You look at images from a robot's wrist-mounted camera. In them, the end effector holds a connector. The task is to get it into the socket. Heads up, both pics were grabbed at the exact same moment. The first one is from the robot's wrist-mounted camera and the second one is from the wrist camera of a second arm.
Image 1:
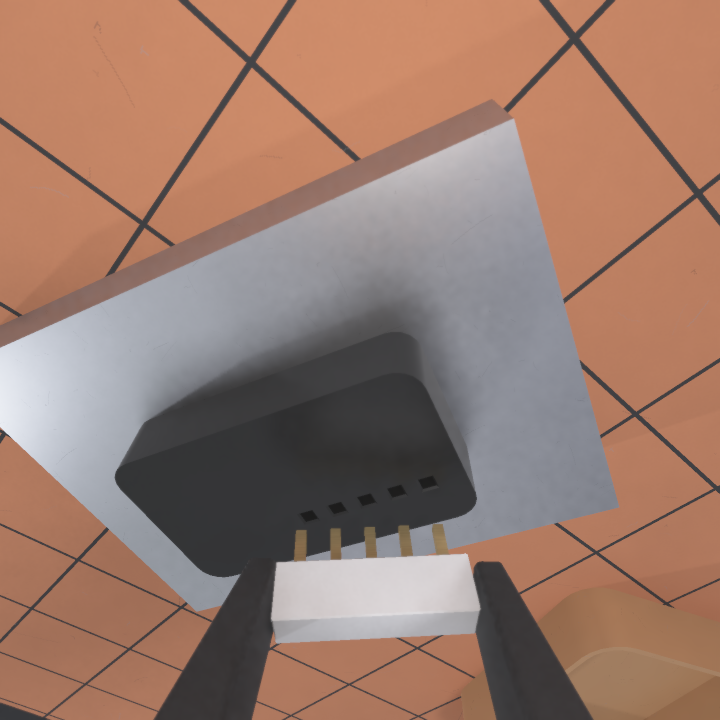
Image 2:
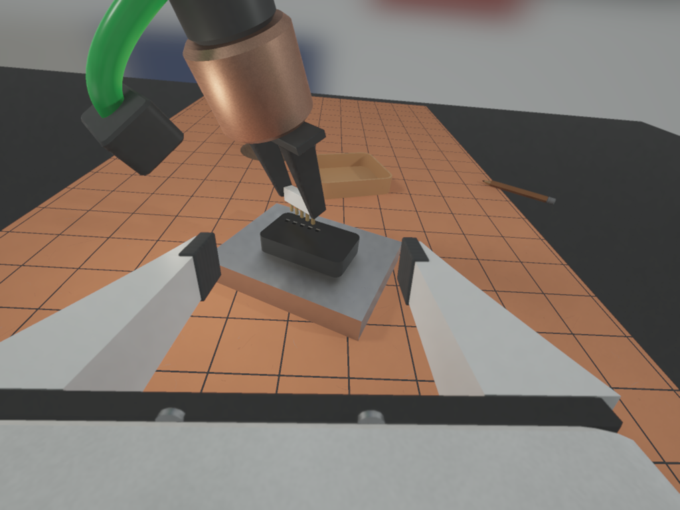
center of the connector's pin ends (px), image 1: [369, 530]
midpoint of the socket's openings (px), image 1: [366, 501]
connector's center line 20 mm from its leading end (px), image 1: [375, 611]
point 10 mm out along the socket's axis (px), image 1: [365, 535]
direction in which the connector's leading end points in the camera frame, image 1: [-0.04, -0.57, 0.82]
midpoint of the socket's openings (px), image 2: [301, 225]
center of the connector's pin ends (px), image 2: [302, 217]
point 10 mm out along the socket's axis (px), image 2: [301, 216]
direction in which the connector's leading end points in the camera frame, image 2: [-0.04, 0.83, 0.56]
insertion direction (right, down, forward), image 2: [-0.08, 0.78, 0.62]
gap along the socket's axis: 8 mm
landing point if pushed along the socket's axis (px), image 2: [302, 224]
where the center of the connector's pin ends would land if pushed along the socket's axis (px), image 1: [370, 504]

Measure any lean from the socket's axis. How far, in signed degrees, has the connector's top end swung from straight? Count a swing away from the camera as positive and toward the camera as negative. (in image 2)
+4.1°

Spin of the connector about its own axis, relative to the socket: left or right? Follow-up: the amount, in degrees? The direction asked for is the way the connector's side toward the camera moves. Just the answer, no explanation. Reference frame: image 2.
left, 23.6°

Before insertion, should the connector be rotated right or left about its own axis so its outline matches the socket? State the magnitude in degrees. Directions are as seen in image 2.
right, 23.6°

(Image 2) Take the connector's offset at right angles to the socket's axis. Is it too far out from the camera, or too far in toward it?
Too far out from the camera, 1 mm.

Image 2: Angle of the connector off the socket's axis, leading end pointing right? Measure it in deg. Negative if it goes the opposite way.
+1.8

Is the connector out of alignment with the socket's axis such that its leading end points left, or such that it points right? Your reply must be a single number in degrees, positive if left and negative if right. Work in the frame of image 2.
-1.8
